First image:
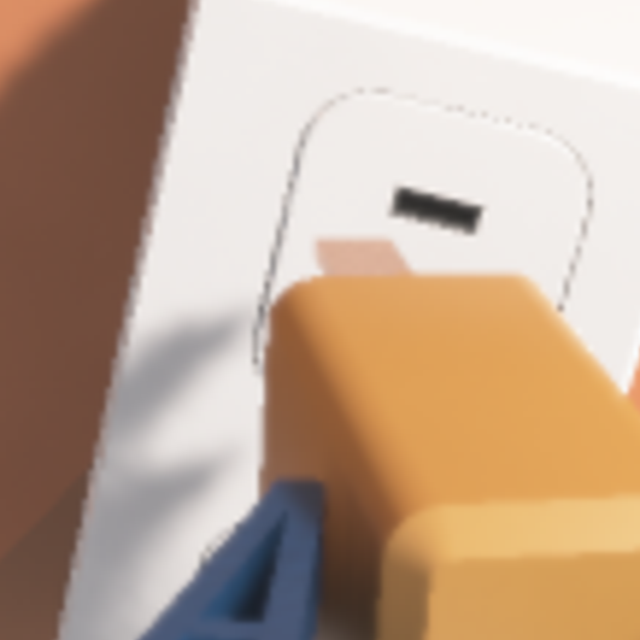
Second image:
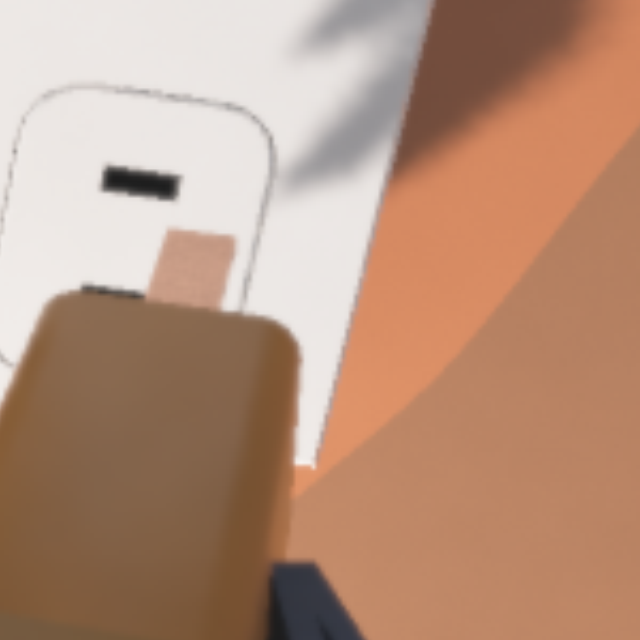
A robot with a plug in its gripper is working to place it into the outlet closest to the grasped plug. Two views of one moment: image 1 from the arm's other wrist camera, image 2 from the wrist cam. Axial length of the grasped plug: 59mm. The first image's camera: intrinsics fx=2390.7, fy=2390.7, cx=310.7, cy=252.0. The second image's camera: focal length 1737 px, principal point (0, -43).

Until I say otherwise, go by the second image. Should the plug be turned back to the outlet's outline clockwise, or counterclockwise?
clockwise
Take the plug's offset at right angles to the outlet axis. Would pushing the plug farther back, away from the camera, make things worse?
Yes
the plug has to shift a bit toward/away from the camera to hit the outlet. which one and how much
toward, 2.1 mm
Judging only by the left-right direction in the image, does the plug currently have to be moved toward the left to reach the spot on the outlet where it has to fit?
Yes
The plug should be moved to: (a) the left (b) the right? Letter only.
a
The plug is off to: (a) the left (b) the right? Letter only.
b
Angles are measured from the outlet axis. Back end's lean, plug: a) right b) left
b
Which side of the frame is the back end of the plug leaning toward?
Left
